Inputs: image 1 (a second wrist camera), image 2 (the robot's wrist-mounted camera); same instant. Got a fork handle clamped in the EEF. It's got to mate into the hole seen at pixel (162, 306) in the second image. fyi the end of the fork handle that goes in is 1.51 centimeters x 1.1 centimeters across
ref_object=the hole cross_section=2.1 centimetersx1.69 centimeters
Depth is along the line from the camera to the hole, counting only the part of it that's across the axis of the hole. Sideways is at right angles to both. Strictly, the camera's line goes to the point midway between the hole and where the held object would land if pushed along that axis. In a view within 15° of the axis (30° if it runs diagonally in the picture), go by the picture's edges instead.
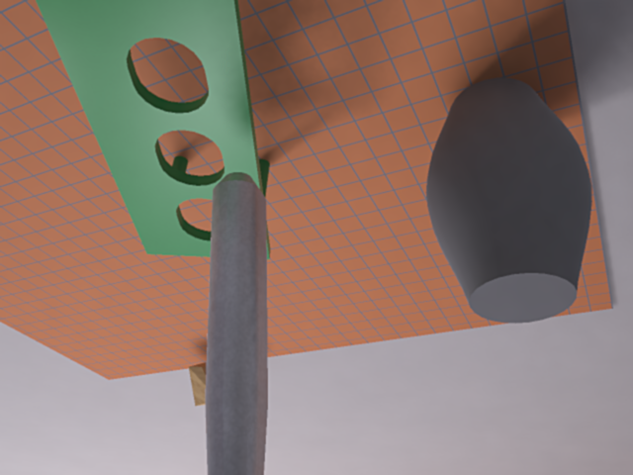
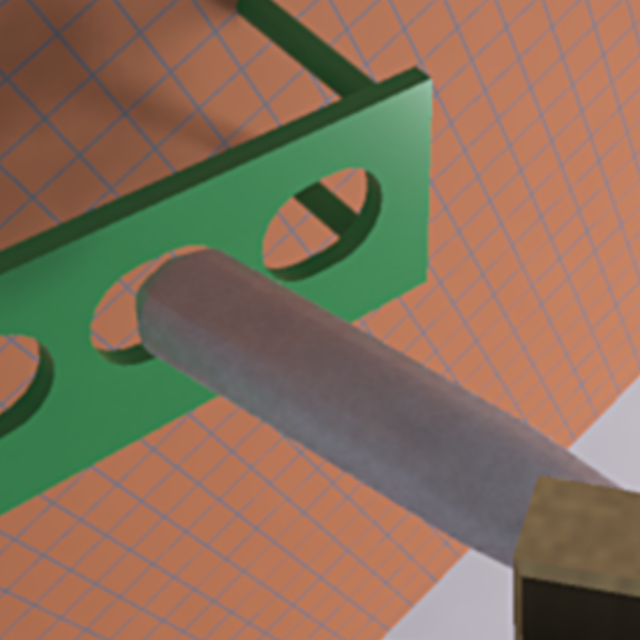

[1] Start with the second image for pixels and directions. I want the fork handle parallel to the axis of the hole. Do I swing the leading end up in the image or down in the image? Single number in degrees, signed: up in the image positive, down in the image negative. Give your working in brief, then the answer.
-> Leading end at [164, 288]
50 mm back along its center line: [487, 479]
If it were straight, that would be at [437, 547]
The difference has a component of 83.6 px up in the image
At about 9.23 px/mm, that's 83.6 / 9.23 = 9.1 mm
Its tail end leans asin(9.1 / 50) = 10° that way, so its leading end points down in the image
So: 10

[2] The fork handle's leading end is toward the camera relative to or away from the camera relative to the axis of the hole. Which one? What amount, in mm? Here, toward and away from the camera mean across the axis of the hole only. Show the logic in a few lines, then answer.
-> The second image: leading end at [164, 288], hole at [162, 306]
The first image: leading end at [240, 182], hole at [190, 159]
Let g be the gap along the axis, d the offset away from the second image's camera, and s the offset downward in the second image
s ≈ -1.7 mm
In the second image it looks -1.3 mm out along the axis: 0.77 g + 0.63 d = -1.3
In the first image it looks 12.3 mm across the axis (right is positive): -0.72 d - 0.7 s = 12.3
Solving: g = 10.9 mm, d = -15.4 mm
So: Toward, 15.4 mm

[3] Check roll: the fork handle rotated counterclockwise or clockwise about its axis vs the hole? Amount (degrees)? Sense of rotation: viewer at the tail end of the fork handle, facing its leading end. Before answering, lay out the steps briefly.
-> Across its leading end, its midline runs from [137, 313] to [190, 263]
Matched to the hole, that would run from [135, 307] to [192, 270]
So it's rolled about 13° counterclockwise
So: Counterclockwise, 13°

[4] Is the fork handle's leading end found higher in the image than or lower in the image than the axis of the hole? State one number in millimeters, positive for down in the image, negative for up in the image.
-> -1.7

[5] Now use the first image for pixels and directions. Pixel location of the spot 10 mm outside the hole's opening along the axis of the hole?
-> [183, 190]

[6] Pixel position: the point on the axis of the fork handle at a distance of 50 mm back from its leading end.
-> [237, 396]

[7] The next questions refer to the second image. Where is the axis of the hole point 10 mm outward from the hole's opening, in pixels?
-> [208, 349]

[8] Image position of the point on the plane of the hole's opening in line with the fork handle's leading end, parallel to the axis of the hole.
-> [111, 238]

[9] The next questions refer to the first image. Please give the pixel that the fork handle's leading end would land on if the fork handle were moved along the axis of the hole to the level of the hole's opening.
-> [245, 147]
